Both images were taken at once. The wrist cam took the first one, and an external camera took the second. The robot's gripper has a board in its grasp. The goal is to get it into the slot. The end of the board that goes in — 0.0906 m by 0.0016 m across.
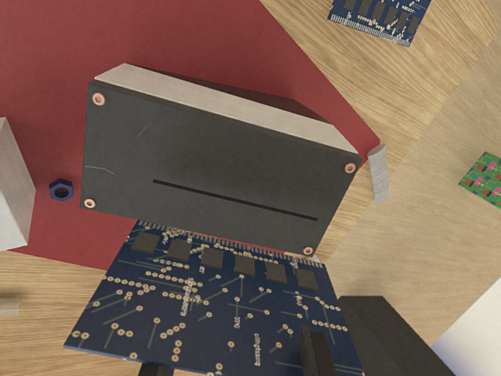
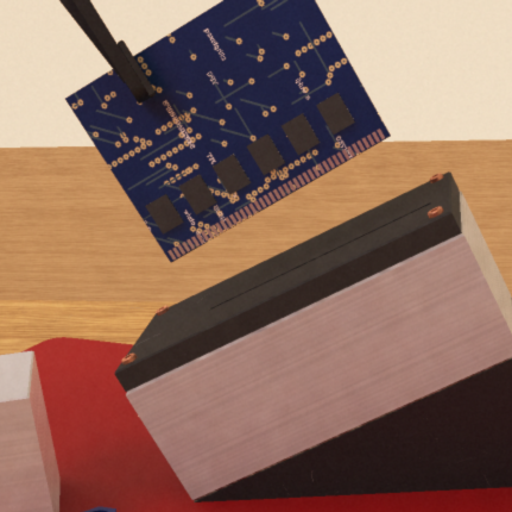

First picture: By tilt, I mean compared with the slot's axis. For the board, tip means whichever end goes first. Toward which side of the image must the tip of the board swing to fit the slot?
Left
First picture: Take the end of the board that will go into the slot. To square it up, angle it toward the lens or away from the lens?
Toward the lens
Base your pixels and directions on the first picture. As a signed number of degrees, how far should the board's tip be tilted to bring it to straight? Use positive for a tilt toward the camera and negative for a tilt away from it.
+4°
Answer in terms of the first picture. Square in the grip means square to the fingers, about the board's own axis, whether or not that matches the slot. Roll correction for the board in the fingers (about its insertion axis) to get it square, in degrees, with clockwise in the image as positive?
-16°
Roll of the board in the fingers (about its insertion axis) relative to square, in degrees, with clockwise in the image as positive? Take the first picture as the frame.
16°
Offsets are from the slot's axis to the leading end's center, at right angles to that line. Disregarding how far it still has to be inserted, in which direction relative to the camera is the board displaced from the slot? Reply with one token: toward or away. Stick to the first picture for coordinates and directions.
away
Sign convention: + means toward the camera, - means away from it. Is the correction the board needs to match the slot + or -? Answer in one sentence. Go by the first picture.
The correction is +.
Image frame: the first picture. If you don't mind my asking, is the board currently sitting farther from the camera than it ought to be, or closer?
farther
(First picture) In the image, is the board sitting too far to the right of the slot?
No
